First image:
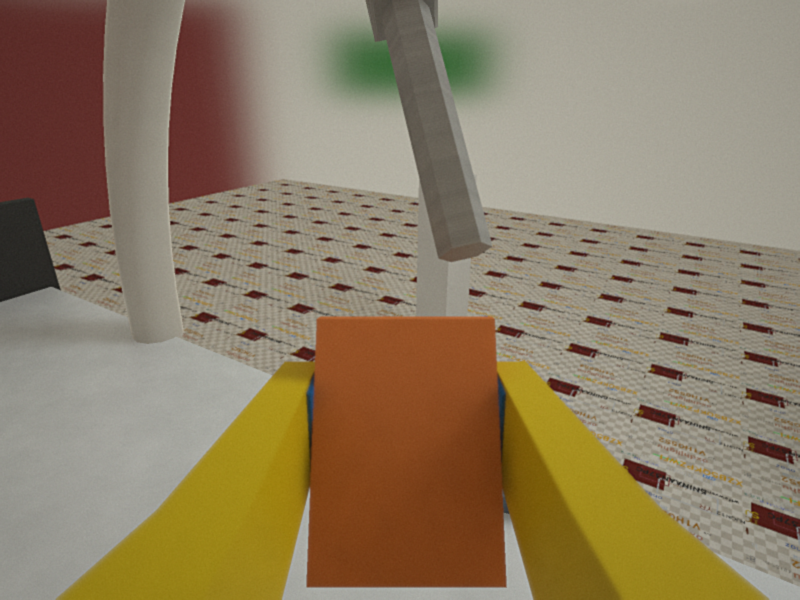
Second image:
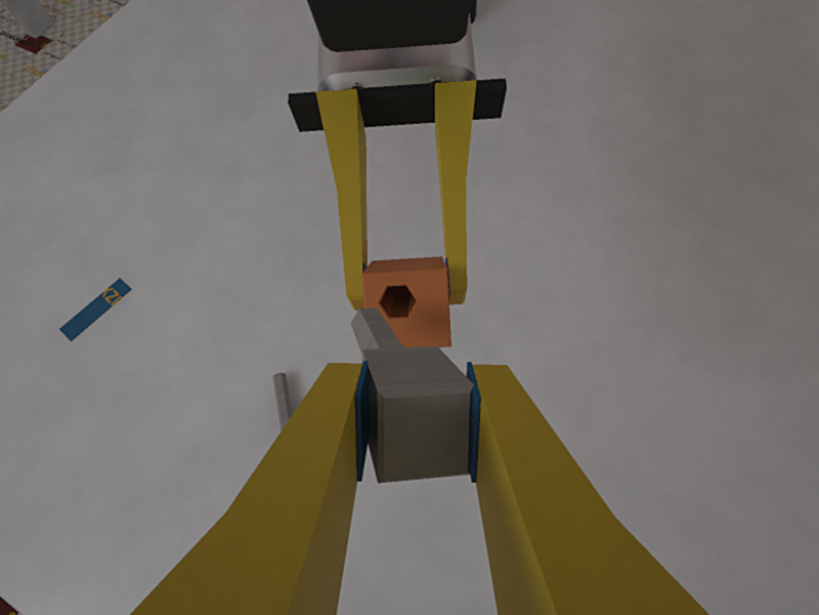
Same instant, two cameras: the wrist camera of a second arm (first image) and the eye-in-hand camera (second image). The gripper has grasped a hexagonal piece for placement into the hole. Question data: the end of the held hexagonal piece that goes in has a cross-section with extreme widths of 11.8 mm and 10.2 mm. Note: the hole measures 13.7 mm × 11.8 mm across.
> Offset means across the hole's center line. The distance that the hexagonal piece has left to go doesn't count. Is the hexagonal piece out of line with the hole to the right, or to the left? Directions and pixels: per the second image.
left
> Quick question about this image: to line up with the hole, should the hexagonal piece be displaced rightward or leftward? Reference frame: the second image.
It should be displaced rightward.
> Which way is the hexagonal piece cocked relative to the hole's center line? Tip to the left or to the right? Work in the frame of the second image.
Left
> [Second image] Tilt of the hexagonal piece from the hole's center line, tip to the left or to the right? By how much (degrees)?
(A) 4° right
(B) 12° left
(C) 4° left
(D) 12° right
B
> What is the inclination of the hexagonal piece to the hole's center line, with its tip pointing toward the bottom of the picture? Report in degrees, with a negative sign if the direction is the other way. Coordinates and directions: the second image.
1
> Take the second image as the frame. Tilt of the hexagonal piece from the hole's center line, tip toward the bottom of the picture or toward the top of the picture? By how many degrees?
1° down
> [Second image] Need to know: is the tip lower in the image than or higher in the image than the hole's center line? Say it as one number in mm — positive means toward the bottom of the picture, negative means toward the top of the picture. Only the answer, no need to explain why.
4
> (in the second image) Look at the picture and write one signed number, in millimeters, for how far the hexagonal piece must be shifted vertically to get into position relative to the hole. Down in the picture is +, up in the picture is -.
-4 mm
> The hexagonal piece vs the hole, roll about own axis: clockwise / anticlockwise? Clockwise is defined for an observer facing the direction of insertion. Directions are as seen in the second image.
Clockwise
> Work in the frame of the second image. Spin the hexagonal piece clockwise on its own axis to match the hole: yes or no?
No
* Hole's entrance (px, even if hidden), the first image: (421, 326)
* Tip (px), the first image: (465, 252)
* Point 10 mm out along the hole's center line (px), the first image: (420, 277)
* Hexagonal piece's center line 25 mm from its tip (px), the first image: (439, 148)
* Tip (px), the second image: (368, 322)
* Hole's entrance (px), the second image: (397, 302)
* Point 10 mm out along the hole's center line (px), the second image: (396, 307)
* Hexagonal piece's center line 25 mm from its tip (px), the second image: (377, 341)
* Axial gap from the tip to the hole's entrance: 16 mm
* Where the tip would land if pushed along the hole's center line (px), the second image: (372, 312)
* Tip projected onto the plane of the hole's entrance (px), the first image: (467, 329)
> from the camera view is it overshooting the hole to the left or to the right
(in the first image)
to the right
